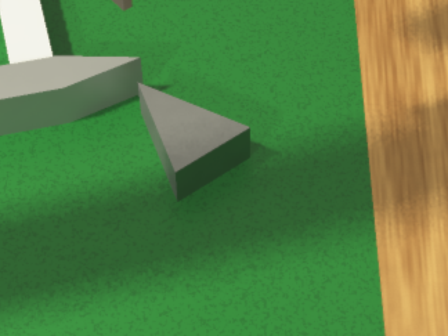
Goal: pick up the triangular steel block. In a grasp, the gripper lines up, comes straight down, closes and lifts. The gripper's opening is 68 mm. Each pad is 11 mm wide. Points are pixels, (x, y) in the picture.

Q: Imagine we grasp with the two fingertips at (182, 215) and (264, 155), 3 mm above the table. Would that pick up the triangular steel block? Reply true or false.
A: false
